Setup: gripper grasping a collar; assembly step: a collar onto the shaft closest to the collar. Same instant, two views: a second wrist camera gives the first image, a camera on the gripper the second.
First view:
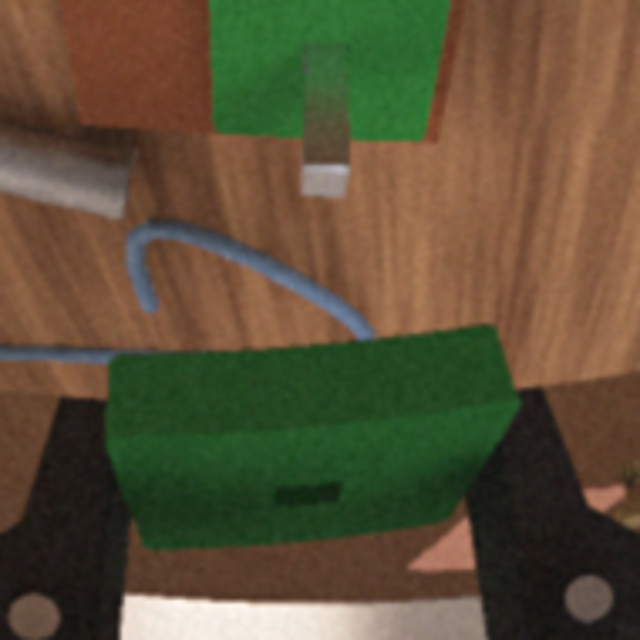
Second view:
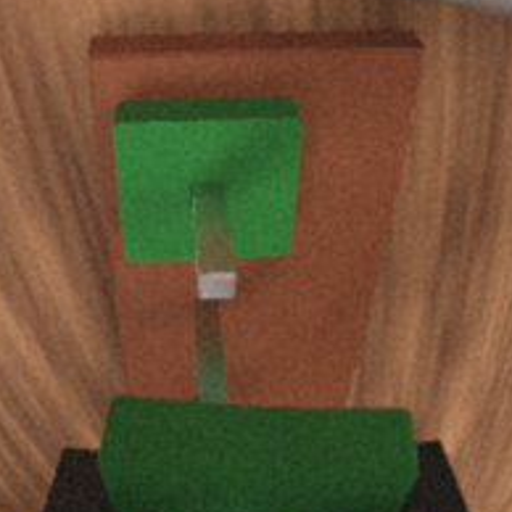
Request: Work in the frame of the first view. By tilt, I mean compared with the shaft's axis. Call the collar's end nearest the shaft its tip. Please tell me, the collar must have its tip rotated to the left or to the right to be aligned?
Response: To the right.

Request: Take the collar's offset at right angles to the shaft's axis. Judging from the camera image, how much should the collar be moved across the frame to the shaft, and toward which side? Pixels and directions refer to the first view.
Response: 3 mm toward the right

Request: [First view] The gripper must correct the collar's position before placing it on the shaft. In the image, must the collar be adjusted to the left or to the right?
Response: To the right
